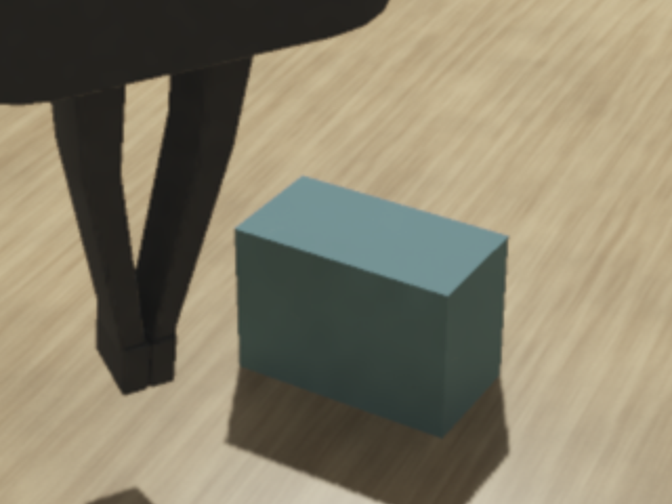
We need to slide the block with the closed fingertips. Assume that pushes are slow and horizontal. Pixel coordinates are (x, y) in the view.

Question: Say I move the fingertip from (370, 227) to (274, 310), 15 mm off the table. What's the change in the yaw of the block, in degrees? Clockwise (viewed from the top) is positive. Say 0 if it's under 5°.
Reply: -51
